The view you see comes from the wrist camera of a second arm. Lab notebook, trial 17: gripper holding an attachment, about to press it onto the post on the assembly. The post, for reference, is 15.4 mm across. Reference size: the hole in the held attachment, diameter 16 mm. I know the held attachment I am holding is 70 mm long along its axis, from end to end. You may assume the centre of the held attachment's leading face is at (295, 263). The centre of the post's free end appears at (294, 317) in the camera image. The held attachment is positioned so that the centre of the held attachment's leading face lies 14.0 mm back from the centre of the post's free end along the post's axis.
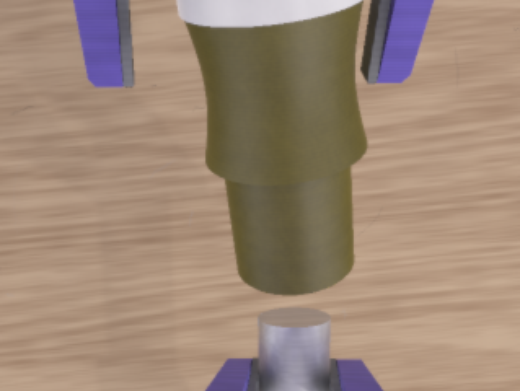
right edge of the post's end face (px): (330, 317)
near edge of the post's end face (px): (294, 327)
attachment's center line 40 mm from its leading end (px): (276, 49)
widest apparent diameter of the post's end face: 73 px
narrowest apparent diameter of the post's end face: 20 px
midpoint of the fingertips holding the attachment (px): (250, 79)
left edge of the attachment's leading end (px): (237, 267)
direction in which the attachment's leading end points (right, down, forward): [0.12, 0.82, 0.57]
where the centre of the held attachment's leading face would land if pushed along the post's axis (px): (295, 333)

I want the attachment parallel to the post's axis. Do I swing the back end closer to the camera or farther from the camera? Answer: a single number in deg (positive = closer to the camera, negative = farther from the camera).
-19.9

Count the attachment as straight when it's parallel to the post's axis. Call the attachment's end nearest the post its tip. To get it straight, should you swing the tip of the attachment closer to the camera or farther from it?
closer

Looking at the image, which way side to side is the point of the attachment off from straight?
Right

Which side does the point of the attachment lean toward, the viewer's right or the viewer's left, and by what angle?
The viewer's right, 4.4°

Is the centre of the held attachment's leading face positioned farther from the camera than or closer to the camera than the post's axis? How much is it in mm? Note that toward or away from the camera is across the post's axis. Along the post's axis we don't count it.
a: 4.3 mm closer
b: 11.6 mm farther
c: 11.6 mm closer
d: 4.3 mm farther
c
